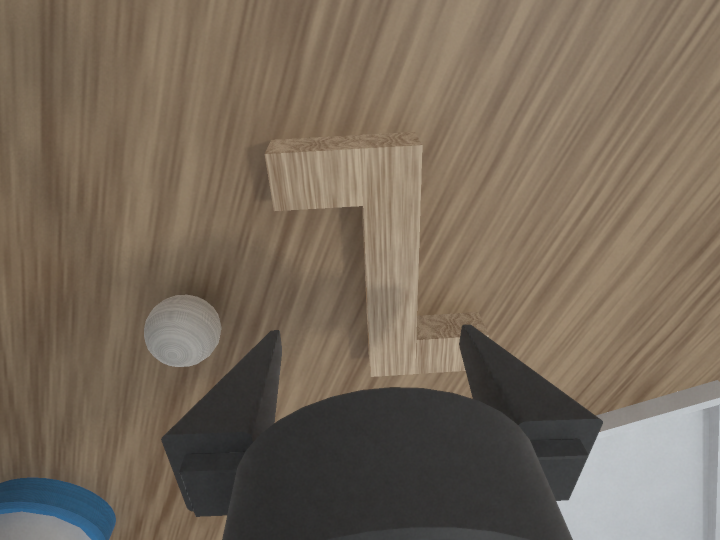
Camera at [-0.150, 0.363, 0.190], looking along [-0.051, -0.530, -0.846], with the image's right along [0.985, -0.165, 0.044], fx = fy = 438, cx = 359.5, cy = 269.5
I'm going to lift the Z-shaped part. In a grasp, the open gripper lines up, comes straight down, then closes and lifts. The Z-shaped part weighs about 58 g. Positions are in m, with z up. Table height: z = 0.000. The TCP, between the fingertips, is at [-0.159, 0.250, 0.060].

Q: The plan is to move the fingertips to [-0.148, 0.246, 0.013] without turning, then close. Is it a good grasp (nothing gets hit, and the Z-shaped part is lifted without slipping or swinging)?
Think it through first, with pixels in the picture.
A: Open fingertips: [316, 276] and [460, 272]
Their height above the table: 0.013 m
Way in: clear.
The fingers overlap it by 0.007 m from their tips.
Width at the pads: 0.024 m
Once gripped, the pads press on it head-on.
Weight: about 58 g
Center of mass: [390, 268], 0.002 m horizontally from the middle of where it's gripped
The pads can hold that.
Answer: Yes
